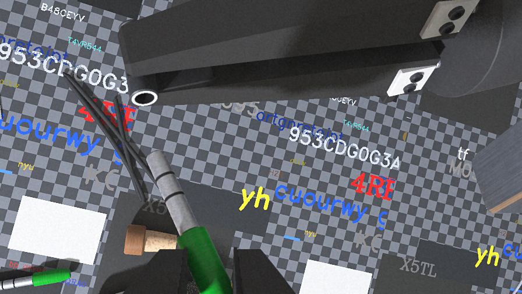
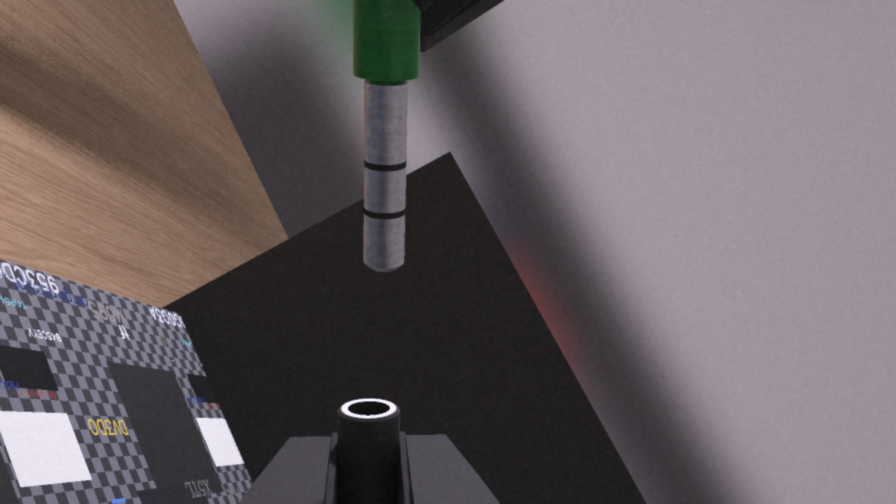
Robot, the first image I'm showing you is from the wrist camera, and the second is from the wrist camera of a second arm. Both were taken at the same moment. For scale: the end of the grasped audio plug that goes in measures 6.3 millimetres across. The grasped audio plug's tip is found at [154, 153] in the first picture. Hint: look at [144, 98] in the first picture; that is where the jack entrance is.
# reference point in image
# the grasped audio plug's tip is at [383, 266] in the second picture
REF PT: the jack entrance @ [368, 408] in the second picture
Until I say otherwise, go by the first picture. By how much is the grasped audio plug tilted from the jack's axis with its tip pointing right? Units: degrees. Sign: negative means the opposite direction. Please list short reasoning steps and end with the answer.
Tip at [154, 153]
30 mm back along its center line: [191, 234]
If it were straight, that would be at [169, 241]
The difference has a component of 22.5 px right
At about 3.41 px/mm, that's 22.5 / 3.41 = 6.6 mm
Its tail end leans asin(6.6 / 30) = 13° that way, so its tip points left
=> -13
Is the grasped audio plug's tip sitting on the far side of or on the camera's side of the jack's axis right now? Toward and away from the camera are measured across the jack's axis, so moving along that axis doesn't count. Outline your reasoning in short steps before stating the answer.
The first picture: tip at [154, 153], jack at [144, 98]
The second picture: tip at [383, 266], jack at [368, 408]
Let g be the gap along the axis, d the offset away from the first picture's camera, and s the offset to the right in the first picture
s ≈ 0.1 mm
In the first picture it looks 18.1 mm out along the axis: 0.82 g + 0.57 d = 18.1
In the second picture it looks 2.2 mm across the axis (right is positive): -1.0 d - 0.02 s = 2.2
Solving: g = 23.6 mm, d = -2.2 mm
=> Camera's side
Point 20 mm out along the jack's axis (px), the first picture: [153, 147]
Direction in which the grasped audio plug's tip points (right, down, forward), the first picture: [-0.46, -0.80, 0.38]
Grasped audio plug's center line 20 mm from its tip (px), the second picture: [385, 142]
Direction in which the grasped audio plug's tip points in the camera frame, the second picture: [-0.04, 0.93, 0.37]
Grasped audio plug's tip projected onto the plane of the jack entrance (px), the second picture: [382, 408]
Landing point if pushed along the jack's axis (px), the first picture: [144, 94]
